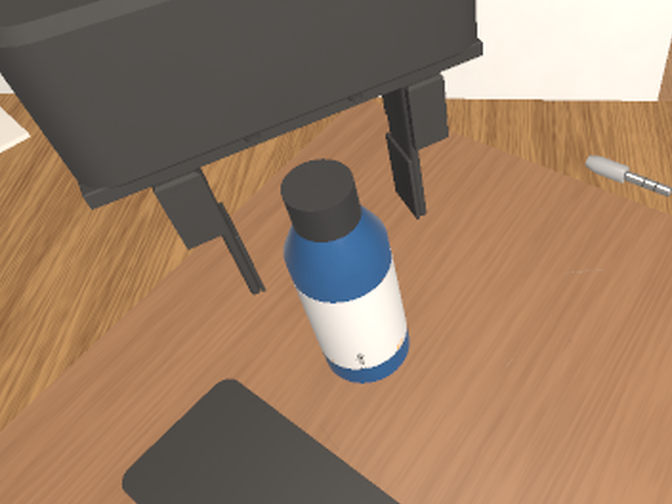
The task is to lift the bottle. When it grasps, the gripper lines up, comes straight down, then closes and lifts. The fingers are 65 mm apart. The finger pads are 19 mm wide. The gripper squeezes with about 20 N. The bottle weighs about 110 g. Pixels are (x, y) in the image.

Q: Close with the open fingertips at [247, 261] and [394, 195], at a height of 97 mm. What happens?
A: It's held firmly, and lifts cleanly.
